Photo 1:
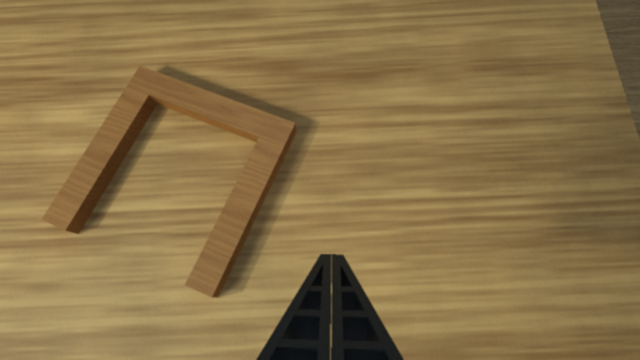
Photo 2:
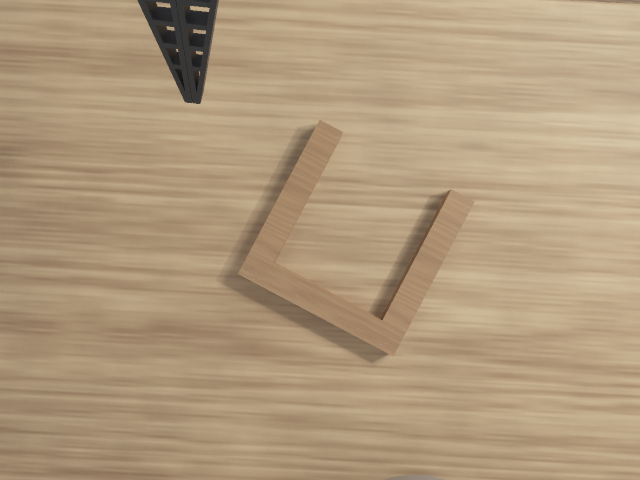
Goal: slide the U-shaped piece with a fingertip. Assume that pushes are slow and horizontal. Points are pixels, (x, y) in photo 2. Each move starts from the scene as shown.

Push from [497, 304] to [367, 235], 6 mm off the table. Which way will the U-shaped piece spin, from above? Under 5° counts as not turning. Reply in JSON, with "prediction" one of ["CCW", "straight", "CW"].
{"prediction": "CCW"}

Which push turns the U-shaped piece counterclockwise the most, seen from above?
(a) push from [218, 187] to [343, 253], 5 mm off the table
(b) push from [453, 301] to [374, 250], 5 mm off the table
(b)

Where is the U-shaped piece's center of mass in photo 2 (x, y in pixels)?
[347, 254]

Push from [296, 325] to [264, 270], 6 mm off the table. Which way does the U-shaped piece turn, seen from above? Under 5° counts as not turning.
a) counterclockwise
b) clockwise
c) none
b

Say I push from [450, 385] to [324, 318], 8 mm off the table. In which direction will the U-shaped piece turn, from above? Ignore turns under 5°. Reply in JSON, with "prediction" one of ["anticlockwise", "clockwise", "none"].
{"prediction": "clockwise"}

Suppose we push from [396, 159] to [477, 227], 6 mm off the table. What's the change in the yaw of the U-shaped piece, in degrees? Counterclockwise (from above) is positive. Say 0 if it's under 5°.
-17

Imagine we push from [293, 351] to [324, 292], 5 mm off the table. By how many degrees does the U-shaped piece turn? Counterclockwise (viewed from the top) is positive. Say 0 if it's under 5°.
0

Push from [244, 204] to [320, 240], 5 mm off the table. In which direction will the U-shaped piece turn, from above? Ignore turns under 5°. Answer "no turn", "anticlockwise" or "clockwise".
no turn

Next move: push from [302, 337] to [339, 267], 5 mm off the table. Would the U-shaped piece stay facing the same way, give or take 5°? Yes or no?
Yes

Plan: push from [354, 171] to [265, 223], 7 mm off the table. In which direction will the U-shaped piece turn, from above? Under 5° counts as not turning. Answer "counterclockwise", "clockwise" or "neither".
counterclockwise

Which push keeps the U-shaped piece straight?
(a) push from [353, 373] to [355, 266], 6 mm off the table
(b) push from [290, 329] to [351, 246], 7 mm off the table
(b)

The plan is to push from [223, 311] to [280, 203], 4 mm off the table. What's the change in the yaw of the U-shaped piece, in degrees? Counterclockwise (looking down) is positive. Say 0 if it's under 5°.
-32

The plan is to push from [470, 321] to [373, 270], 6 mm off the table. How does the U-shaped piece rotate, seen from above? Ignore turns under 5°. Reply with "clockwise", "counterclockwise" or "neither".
neither

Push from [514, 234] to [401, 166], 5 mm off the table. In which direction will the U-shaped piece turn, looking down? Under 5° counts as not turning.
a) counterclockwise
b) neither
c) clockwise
a

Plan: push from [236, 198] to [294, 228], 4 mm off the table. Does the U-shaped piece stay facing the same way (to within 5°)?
Yes.

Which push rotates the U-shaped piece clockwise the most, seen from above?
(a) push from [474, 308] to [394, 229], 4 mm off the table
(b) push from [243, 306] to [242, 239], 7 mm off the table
(b)
